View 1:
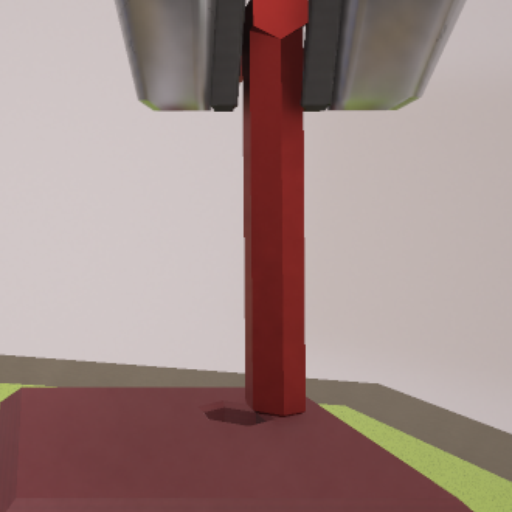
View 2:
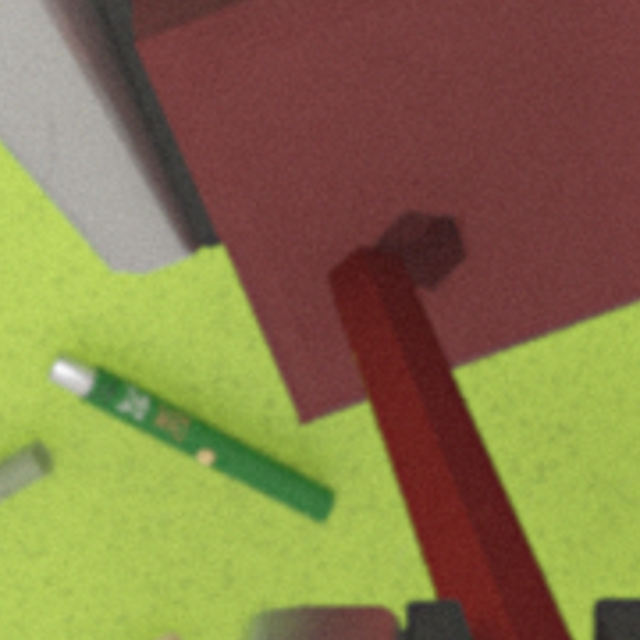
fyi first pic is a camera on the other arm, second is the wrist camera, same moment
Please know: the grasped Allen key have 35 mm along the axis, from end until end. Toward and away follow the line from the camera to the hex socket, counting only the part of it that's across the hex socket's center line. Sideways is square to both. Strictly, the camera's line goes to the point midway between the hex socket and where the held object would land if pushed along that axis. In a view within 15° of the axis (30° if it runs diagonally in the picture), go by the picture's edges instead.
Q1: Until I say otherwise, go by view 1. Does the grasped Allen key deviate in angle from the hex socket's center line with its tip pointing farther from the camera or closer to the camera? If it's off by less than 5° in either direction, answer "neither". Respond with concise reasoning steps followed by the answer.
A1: Tip at (274, 409)
30 mm back along its center line: (271, 55)
If it were straight, that would be at (284, 50)
The difference has a component of 2.8 px farther from the camera
At about 3.09 px/mm, that's 2.8 / 3.09 = 0.9 mm
Its rear end leans asin(0.9 / 30) = 2° that way, so its tip points closer to the camera
So: neither
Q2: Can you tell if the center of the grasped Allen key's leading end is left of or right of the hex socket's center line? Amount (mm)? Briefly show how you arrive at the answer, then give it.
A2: Tip at (274, 409), hex socket at (235, 412)
Gap along the axis ≈ 0.2 mm
Pushed straight in, it lands at (274, 412)
Its miss has a component of 39.7 px right
Scale that way ≈ 12.67 px/mm
Offset = 39.7 / 12.67 = 3.1 mm
So: right, 3.1 mm
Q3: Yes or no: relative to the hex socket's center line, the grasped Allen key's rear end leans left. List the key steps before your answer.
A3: Tip at (274, 409)
30 mm back along its center line: (271, 55)
If it were straight, that would be at (284, 50)
The difference has a component of 12.2 px left
At about 13.14 px/mm, that's 12.2 / 13.14 = 0.9 mm
Its rear end leans asin(0.9 / 30) = 2° that way, so its tip points right
So: yes
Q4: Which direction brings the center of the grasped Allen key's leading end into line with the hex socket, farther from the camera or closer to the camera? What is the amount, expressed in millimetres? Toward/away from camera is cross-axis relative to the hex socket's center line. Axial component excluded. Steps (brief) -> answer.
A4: View 1: tip at (274, 409), hex socket at (235, 412)
View 2: tip at (367, 279), hex socket at (423, 255)
Let g be the gap along the axis, d the offset away from view 1's camera, and s the offset to the right in view 1
s ≈ 3.1 mm
In view 1 it looks 0.6 mm out along the axis: 0.95 g + 0.31 d - 0.01 s = 0.6
In view 2 it looks 0.0 mm out along the axis: 0.54 g + 0.77 d - 0.35 s = 0.0
Solving: g = 0.3 mm, d = 1.2 mm
So: closer, 1.2 mm
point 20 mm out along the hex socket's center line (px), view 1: (240, 176)
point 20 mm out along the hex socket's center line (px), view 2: (533, 501)
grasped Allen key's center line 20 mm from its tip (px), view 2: (471, 544)
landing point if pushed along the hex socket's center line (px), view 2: (366, 277)
